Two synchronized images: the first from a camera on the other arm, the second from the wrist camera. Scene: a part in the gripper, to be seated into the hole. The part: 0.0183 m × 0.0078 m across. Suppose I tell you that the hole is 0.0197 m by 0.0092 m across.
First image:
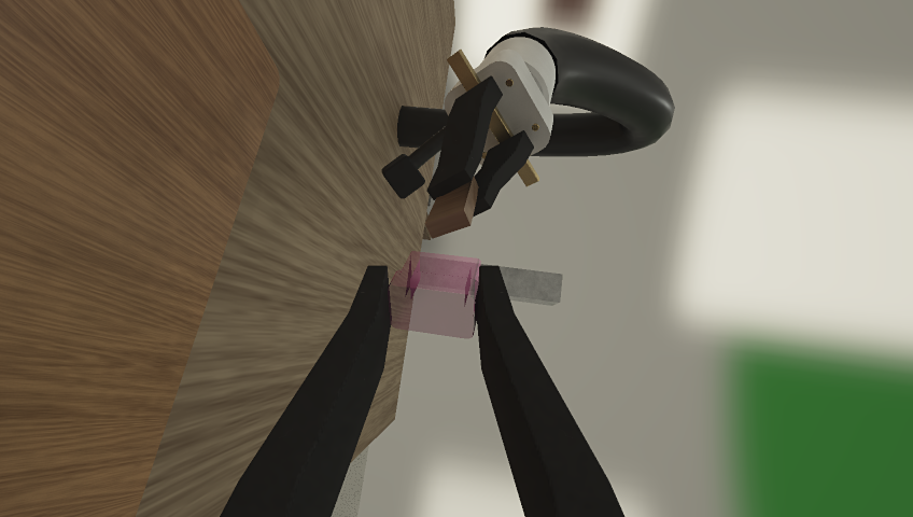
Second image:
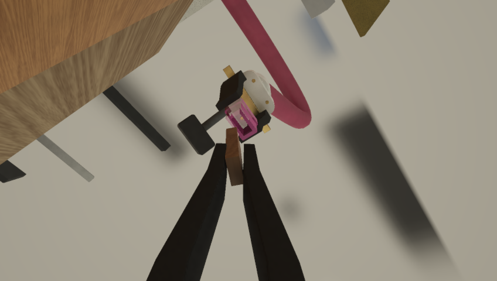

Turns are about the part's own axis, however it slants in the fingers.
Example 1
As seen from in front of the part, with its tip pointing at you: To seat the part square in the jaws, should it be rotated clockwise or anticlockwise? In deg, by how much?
11 deg anticlockwise
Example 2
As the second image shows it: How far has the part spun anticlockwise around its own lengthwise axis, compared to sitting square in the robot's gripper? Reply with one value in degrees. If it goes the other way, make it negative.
11
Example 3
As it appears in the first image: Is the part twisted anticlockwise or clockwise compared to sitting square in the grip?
Clockwise
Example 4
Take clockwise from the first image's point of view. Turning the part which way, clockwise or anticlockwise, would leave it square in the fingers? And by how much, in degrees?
11 deg anticlockwise
